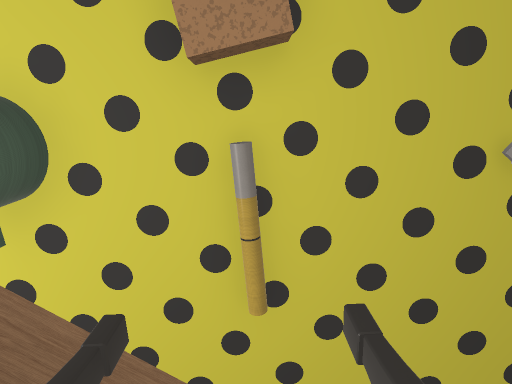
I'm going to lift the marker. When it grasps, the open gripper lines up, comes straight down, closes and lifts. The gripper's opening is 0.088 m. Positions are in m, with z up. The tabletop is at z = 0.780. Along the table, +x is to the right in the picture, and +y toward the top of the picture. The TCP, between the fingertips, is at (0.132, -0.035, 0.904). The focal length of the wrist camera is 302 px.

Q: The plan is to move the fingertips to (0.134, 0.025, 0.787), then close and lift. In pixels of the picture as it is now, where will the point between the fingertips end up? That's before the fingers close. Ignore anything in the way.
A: (244, 147)

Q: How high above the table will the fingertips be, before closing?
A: 0.007 m

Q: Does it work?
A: Yes

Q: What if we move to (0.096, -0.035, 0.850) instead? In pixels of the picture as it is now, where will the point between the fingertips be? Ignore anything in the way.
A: (178, 261)

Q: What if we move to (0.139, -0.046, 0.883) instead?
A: (252, 315)

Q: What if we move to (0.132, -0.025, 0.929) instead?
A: (231, 349)

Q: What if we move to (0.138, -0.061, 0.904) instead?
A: (248, 376)
